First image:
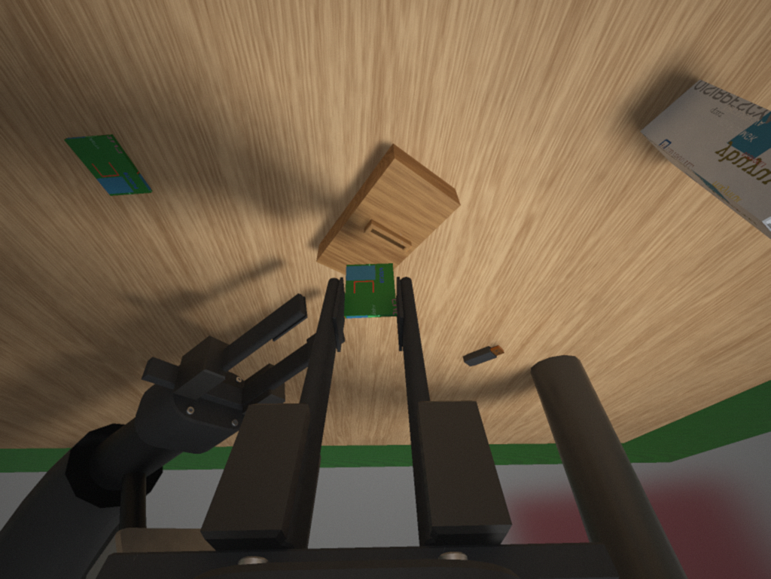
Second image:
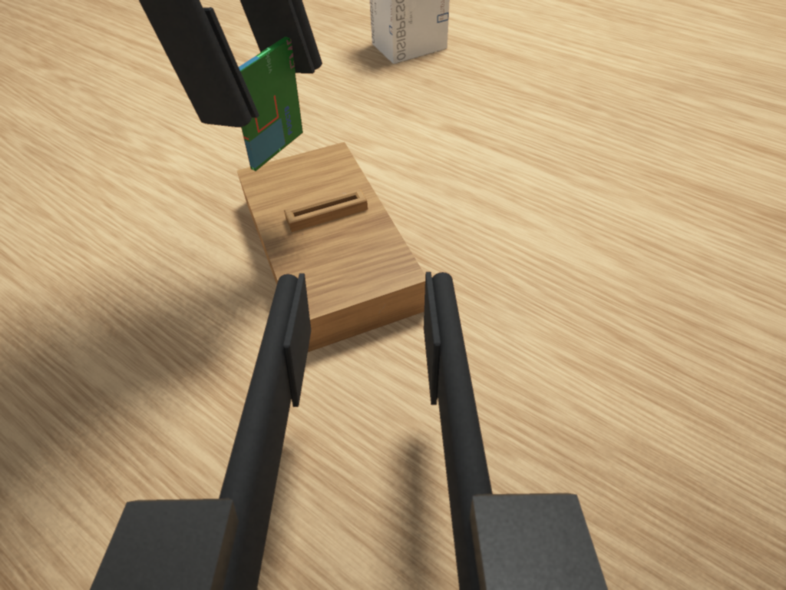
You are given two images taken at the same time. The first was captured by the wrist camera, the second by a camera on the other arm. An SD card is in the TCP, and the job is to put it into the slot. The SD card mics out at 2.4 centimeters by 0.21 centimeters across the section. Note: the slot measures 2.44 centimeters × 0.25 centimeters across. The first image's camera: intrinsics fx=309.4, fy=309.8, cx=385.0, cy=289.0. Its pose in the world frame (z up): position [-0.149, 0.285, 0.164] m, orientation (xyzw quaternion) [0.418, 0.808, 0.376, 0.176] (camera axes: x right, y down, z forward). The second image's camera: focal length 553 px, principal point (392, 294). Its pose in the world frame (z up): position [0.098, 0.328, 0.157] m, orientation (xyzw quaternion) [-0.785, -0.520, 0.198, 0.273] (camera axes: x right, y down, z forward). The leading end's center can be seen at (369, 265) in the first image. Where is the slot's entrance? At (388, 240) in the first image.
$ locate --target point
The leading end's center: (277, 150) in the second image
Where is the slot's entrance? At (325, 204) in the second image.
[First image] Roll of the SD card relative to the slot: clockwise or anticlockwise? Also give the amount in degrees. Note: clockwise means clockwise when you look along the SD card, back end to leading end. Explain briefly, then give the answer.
Across its leading end, its midline runs from (346, 265) to (392, 264)
Matched to the slot, that would run from (349, 255) to (388, 273)
So it's rolled about 36° anticlockwise
Answer: Anticlockwise, 36°

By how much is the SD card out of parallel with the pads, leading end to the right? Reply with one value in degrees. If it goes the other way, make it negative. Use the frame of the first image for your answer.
-2

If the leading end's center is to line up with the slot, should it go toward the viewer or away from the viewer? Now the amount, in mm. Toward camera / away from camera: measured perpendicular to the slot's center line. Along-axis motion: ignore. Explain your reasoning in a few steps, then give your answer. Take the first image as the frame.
The first image: leading end at (369, 265), slot at (388, 240)
The second image: leading end at (277, 150), slot at (325, 204)
Let g be the gap along the axis, d the offset away from the first image's camera, and s the offset to the right in the first image
s ≈ -10.7 mm
In the first image it looks 12.2 mm out along the axis: 0.64 g + 0.77 d + 0.03 s = 12.2
In the second image it looks 18.9 mm out along the axis: 0.76 g - 0.43 d + 0.49 s = 18.9
Solving: g = 27.9 mm, d = -6.9 mm
Answer: Away, 6.9 mm

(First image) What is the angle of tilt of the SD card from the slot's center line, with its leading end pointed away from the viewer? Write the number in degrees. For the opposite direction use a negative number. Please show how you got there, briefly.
Leading end at (369, 265)
30 mm back along its center line: (370, 312)
If it were straight, that would be at (369, 311)
The difference has a component of 1.5 px away from the viewer
At about 1.32 px/mm, that's 1.5 / 1.32 = 1.1 mm
Its back end leans asin(1.1 / 30) = 2° that way, so its leading end points toward the viewer
Answer: -2

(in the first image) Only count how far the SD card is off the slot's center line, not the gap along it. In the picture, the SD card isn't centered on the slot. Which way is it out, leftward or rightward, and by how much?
Leftward, 10.7 mm

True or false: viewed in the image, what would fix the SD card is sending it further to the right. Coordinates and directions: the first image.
True

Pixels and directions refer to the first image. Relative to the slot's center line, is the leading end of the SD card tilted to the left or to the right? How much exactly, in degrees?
Left, 1°

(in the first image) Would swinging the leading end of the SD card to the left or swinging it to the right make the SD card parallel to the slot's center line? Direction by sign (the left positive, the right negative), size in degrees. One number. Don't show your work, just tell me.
-1
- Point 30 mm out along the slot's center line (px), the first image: (390, 276)
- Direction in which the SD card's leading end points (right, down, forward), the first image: [-0.05, -0.78, 0.63]
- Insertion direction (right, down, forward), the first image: [-0.03, -0.75, 0.66]
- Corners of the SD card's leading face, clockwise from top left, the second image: (250, 169), (298, 131), (303, 133), (255, 172)
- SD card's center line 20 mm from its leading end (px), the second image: (267, 94)
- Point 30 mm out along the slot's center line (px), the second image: (314, 134)
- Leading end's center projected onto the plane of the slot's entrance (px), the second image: (292, 215)
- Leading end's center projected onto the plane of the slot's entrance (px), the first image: (369, 231)
